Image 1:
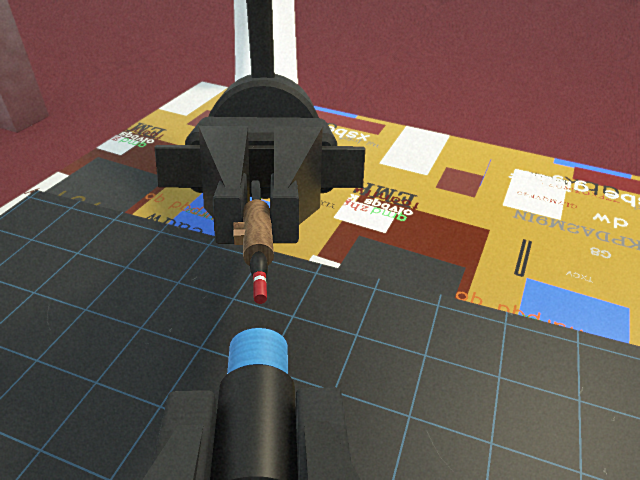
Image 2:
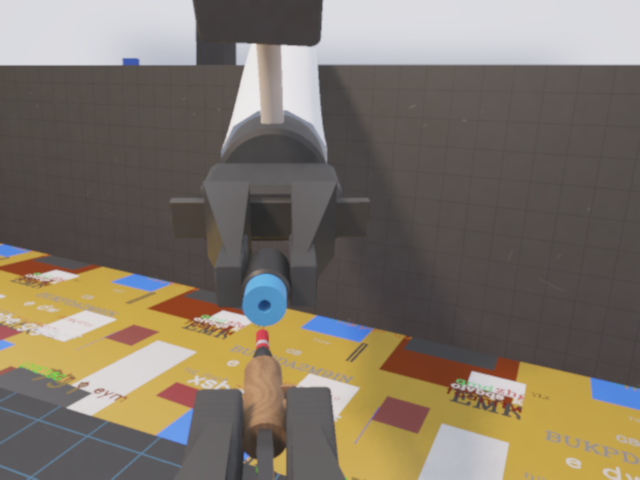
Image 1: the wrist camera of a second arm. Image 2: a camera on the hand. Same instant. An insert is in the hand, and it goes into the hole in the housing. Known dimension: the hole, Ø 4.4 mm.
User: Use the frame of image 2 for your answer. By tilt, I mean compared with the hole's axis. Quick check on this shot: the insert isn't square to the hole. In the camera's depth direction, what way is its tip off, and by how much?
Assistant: Toward the camera, 1.8°
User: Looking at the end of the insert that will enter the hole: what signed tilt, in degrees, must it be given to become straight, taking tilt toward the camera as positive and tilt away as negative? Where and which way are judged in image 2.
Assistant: -1.8°
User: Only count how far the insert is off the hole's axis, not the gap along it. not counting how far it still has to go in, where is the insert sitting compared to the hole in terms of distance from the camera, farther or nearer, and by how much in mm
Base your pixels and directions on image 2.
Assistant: farther, 1 mm
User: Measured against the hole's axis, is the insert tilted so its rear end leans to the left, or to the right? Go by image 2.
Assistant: Right
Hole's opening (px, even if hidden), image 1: [258, 347]
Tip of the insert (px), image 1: [260, 299]
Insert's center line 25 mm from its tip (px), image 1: [258, 247]
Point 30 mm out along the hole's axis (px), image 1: [261, 270]
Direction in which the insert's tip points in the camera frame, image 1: [0.11, 0.58, -0.81]
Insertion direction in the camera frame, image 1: [0.06, 0.61, -0.79]
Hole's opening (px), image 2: [264, 306]
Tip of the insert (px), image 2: [262, 334]
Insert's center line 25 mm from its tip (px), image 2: [263, 382]
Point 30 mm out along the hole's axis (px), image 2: [260, 349]
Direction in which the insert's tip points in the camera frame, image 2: [-0.11, -0.31, 0.94]
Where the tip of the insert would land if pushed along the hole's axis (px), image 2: [264, 309]
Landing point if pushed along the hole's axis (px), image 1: [258, 350]
